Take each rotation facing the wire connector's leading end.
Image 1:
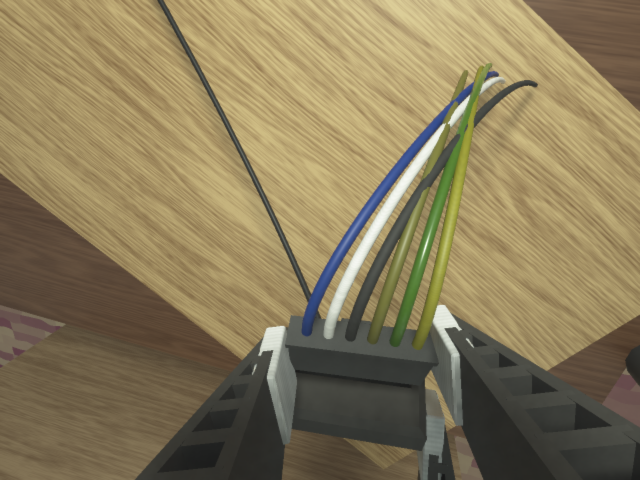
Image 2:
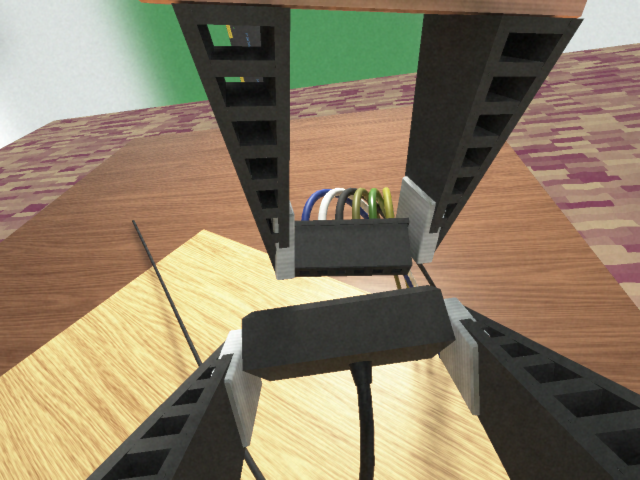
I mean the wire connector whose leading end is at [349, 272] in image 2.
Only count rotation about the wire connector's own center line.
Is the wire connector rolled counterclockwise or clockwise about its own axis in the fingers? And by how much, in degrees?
11° counterclockwise
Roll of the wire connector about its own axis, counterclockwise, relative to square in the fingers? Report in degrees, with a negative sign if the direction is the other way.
11
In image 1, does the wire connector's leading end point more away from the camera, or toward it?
away
